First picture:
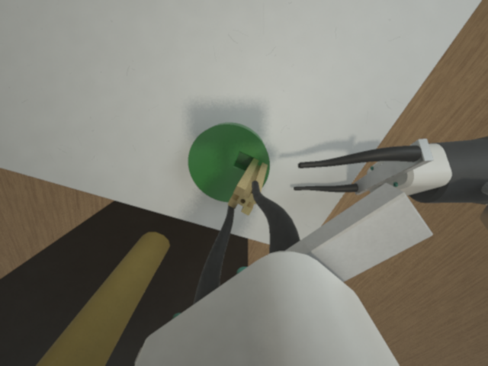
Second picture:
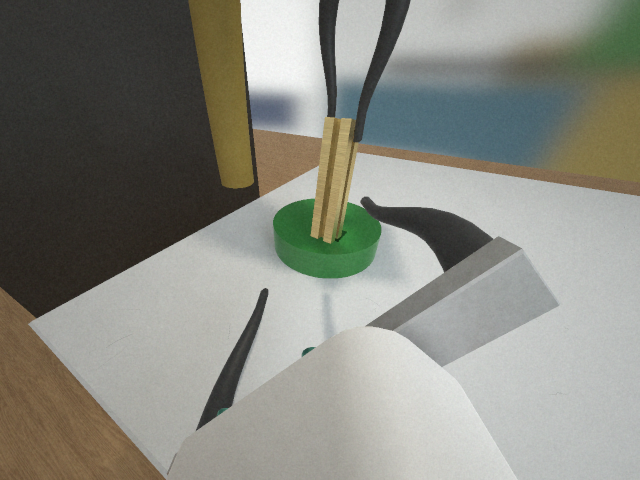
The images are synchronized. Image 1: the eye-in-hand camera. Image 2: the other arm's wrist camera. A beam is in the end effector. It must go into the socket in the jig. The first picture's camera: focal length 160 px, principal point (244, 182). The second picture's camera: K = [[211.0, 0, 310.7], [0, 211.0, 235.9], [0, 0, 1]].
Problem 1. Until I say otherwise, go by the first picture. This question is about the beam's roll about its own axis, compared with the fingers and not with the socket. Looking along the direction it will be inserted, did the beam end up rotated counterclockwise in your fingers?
Yes
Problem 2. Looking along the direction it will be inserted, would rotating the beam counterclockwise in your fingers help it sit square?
No
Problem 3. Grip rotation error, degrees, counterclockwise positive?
+19°
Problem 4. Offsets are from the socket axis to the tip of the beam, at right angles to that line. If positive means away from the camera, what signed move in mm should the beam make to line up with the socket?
-5.9 mm
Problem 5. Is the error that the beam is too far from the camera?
Yes
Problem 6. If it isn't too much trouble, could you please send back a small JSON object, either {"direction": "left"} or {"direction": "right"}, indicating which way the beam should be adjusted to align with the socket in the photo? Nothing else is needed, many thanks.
{"direction": "left"}
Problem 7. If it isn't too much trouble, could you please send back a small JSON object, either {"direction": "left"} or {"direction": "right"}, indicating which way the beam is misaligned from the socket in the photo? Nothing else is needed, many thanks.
{"direction": "right"}
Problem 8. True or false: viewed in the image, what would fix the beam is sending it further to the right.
False
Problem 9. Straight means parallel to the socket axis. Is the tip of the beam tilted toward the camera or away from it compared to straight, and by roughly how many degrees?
Away from the camera, 3°
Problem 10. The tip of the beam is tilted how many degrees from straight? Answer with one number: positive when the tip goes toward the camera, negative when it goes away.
-3°
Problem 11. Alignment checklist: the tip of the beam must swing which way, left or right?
left
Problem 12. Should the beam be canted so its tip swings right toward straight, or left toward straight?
Left
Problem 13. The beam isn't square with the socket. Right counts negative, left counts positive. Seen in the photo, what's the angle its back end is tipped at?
10°
